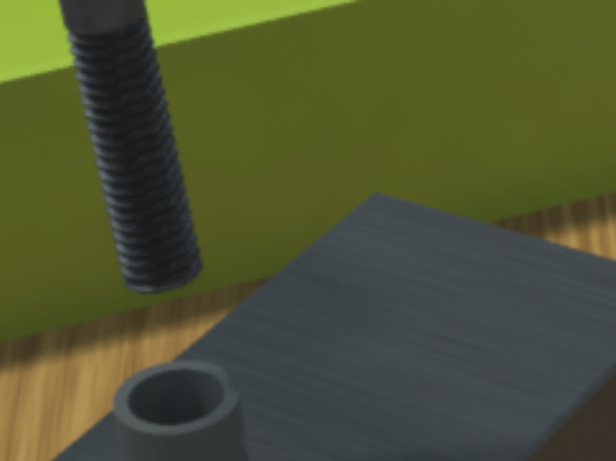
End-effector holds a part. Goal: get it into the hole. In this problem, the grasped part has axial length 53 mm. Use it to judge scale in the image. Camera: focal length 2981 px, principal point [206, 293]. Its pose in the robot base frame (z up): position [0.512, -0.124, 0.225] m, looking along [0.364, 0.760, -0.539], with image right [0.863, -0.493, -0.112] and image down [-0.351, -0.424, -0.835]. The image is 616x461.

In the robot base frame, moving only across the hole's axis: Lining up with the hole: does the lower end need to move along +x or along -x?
-x
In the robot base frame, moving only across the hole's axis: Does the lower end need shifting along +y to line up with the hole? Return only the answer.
no
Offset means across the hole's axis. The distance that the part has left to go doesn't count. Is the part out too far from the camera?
Yes
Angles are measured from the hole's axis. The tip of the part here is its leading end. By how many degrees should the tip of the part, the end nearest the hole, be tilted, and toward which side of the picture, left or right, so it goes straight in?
4° to the left
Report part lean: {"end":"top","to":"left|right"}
{"end":"top","to":"left"}
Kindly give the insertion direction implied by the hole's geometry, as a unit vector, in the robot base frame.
[0.00, 0.00, -1.00]
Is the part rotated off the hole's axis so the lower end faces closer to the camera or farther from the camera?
closer
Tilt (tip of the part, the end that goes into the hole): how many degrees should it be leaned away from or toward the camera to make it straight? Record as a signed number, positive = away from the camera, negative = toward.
6°
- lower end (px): [163, 275]
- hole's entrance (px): [175, 396]
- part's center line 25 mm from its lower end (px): [109, 36]
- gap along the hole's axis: 12 mm
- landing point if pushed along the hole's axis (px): [178, 379]
